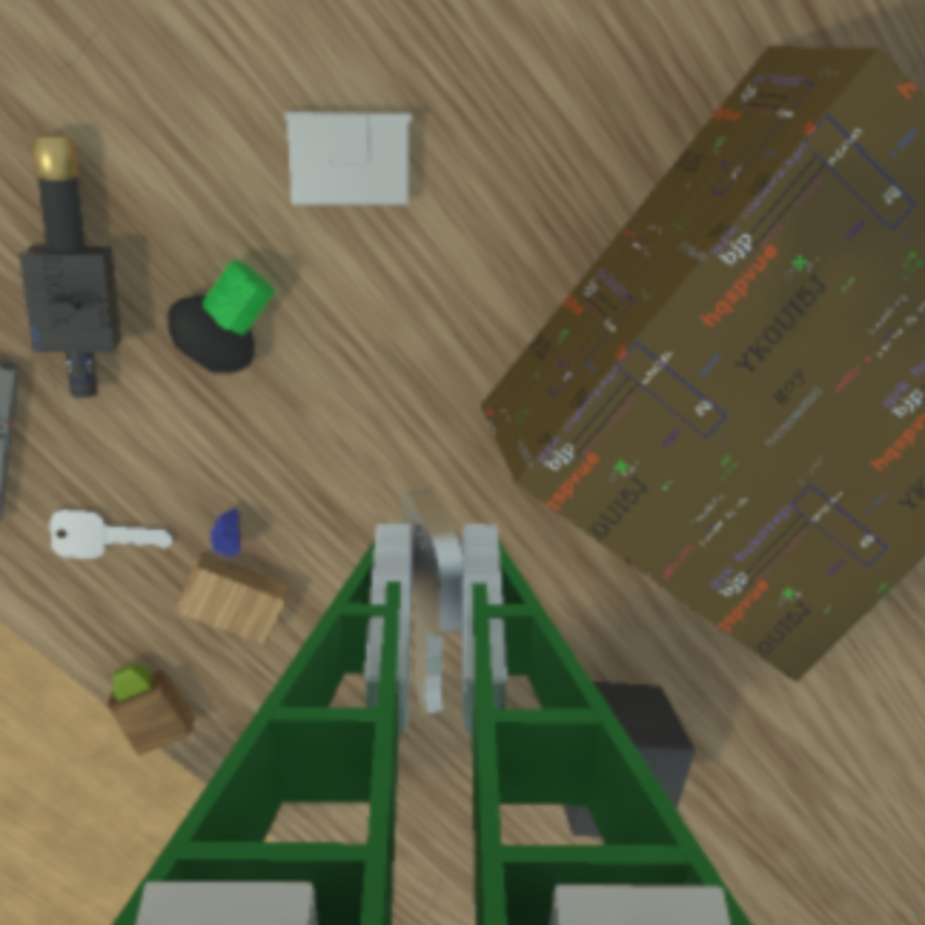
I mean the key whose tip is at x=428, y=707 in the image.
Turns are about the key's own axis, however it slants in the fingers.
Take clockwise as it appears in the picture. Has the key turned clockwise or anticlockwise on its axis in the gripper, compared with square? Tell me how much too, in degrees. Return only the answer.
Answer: anticlockwise, 19°
